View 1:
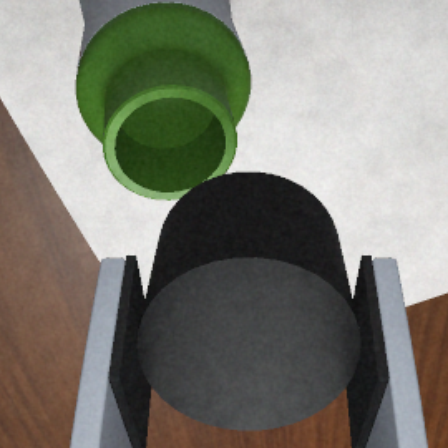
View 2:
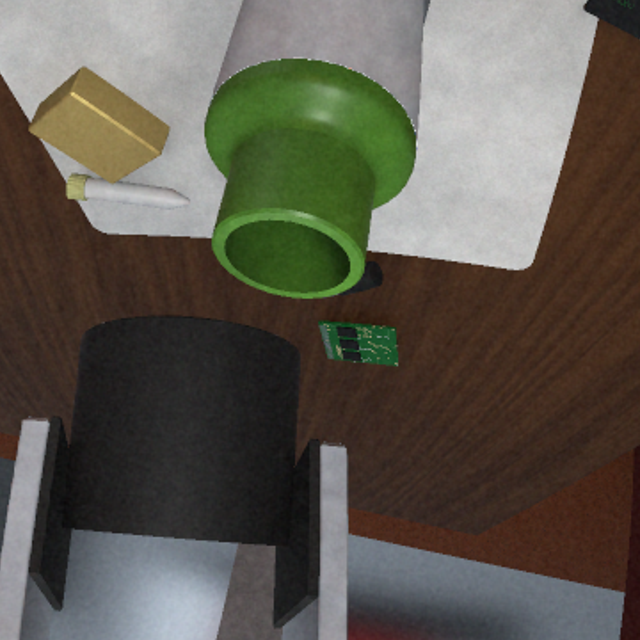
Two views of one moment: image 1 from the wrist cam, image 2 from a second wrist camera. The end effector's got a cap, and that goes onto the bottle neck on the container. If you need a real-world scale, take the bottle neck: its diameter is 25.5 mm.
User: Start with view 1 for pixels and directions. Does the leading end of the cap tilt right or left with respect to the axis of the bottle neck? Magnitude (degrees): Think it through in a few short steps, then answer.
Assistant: Leading end at [248, 253]
20 mm back along its center line: [248, 326]
If it were straight, that would be at [270, 341]
The difference has a component of 18.5 px left
At about 6.89 px/mm, that's 18.5 / 6.89 = 2.7 mm
Its rear end leans asin(2.7 / 20) = 8° that way, so its leading end points right
=> 8° right

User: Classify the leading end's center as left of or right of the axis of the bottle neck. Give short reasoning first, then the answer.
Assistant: Leading end at [248, 253], bottle neck at [170, 146]
Gap along the axis ≈ 23.6 mm
Pushed straight on, it lands at [230, 176]
Its miss has a component of 53.2 px right
Scale that way ≈ 5.24 px/mm
Offset = 53.2 / 5.24 = 10.2 mm
=> Right

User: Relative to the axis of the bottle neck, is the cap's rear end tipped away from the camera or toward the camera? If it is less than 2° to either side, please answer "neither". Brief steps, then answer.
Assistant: If it were straight, the cap would be seen about 41° from end-on
It's seen about 31° from end-on
Its rear end leans 41 - 31 = 10° toward the camera, so its leading end points away from the camera
=> Toward

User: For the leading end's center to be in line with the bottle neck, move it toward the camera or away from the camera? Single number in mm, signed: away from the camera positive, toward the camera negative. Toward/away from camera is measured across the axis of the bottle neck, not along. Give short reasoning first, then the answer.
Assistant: View 1: leading end at [248, 253], bottle neck at [170, 146]
View 2: leading end at [190, 349], bottle neck at [287, 258]
Let g be the gap along the axis, d the offset away from view 1's camera, and s the offset to the right in view 1
s ≈ 10.2 mm
In view 1 it looks 19.3 mm out along the axis: 0.51 g + 0.85 d - 0.07 s = 19.3
In view 2 it looks 15.0 mm out along the axis: 0.84 g - 0.55 d + 0.02 s = 15.0
Solving: g = 23.7 mm, d = 9.3 mm
=> -9.3
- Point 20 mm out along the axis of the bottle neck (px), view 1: [178, 209]
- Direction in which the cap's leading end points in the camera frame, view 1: [0.00, -0.60, 0.80]
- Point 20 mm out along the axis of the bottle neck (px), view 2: [264, 367]
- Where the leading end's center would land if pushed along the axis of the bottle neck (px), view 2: [225, 215]
